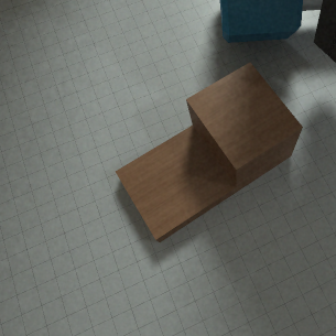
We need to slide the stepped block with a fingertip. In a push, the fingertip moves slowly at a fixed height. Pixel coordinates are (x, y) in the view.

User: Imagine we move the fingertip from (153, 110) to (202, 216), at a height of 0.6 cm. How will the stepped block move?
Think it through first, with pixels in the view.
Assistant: In the view, it goes mostly down.
The center of mass is at (225, 143). Projected to the push's height, it's at (226, 150).
The push's line passes left of the center of mass.
Pushing down, left of the center of mass, turns it counterclockwise.
Answer: It slides, and turns counterclockwise by about 60° (seen from above).
